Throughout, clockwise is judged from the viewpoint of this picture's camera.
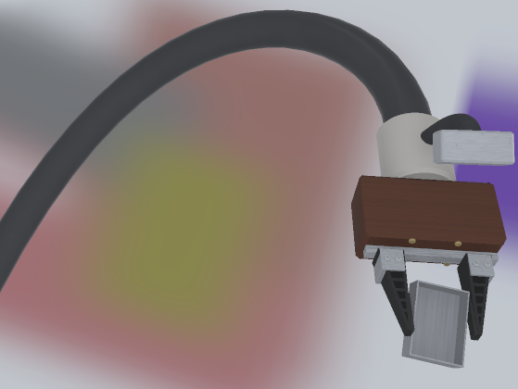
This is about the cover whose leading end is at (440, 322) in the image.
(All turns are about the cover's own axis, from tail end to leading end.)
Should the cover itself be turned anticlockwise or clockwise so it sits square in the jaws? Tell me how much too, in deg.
Anticlockwise, 9°
